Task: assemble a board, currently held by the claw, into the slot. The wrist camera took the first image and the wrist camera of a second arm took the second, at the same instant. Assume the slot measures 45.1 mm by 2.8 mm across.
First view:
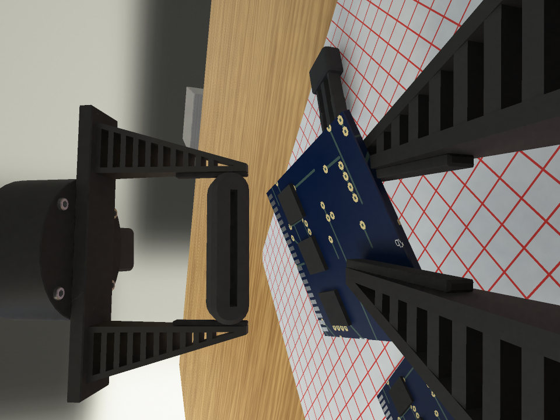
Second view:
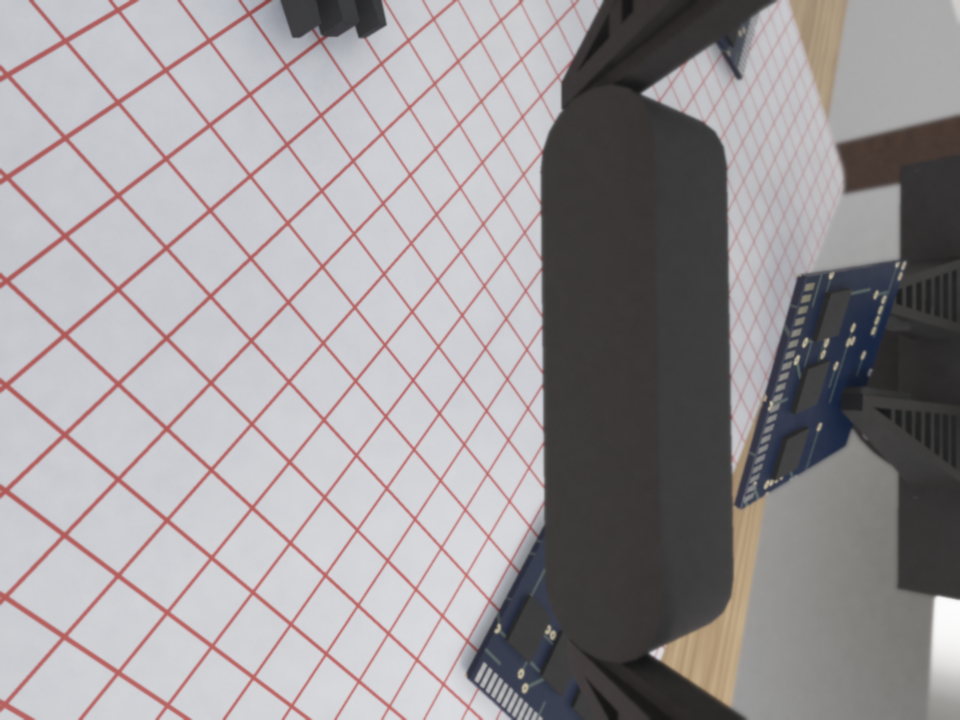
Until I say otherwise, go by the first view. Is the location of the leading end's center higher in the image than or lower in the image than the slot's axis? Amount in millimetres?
lower, 5 mm
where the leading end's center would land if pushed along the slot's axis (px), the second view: [606, 409]
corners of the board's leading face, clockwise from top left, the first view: [266, 194], [271, 192], [329, 332], [324, 334]

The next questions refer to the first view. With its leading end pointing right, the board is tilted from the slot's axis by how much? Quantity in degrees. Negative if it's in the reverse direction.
0
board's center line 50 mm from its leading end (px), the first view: [391, 224]
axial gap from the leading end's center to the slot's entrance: 45 mm

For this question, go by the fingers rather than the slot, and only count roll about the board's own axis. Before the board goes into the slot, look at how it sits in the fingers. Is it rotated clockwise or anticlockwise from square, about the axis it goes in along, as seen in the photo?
It's rotated anticlockwise from square.

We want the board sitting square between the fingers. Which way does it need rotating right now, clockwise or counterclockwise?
It needs rotating clockwise, by 20°.
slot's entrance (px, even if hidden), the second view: [672, 371]
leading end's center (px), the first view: [297, 262]
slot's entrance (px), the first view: [233, 247]

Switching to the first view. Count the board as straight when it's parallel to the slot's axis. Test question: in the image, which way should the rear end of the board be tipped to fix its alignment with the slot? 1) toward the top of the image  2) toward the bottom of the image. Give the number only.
2
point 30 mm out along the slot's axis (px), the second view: [784, 370]
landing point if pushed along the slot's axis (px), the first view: [258, 259]
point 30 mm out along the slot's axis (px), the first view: [251, 245]
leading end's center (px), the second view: [767, 398]
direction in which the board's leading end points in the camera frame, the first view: [-0.29, 0.25, 0.92]

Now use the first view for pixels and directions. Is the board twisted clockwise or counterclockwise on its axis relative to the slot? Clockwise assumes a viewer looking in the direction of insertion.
counterclockwise

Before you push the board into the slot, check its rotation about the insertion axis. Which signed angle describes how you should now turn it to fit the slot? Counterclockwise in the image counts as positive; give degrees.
-20°
